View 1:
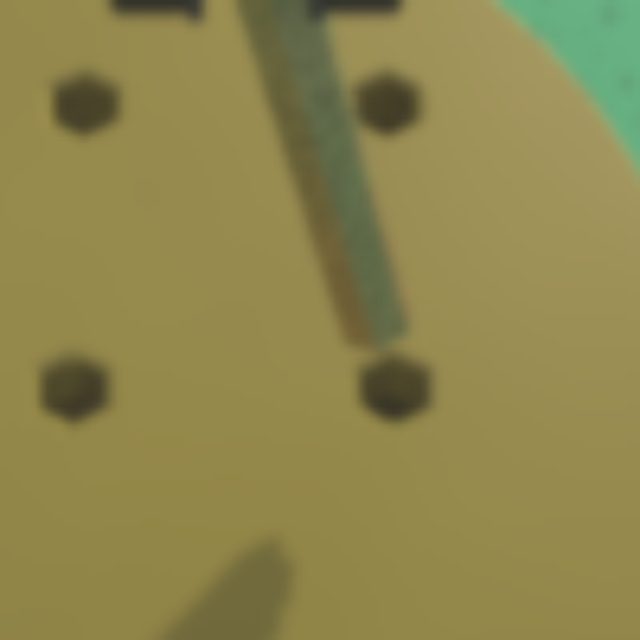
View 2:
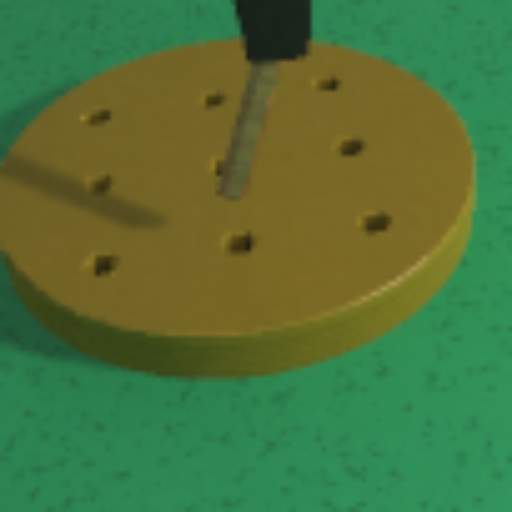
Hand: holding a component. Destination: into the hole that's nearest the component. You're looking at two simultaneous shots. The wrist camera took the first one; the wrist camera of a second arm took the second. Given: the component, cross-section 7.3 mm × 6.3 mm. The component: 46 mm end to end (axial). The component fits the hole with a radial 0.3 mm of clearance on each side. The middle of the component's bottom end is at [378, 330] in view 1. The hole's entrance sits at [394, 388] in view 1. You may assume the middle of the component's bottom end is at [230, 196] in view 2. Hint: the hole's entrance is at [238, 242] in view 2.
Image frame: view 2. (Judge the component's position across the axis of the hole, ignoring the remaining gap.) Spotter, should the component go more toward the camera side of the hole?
Yes
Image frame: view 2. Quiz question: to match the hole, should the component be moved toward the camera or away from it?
Toward it
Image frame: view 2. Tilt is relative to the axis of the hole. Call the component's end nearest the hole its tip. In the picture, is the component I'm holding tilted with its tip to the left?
Yes
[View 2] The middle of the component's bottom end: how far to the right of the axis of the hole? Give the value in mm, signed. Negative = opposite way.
-0.3
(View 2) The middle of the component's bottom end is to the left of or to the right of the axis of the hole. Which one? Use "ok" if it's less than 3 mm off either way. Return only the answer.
ok
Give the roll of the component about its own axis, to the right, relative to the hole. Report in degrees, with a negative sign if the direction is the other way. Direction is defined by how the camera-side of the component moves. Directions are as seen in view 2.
0
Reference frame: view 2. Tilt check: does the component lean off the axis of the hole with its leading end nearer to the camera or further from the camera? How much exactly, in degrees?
18° nearer
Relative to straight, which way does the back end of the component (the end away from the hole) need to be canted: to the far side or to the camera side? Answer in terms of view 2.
Camera side
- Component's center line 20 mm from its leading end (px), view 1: [326, 154]
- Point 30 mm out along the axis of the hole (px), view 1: [421, 230]
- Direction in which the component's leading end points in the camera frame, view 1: [0.28, 0.63, 0.72]
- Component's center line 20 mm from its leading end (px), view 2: [252, 118]
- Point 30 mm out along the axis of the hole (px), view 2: [225, 143]
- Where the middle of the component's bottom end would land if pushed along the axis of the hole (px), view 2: [236, 236]
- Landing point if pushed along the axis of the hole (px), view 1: [370, 390]
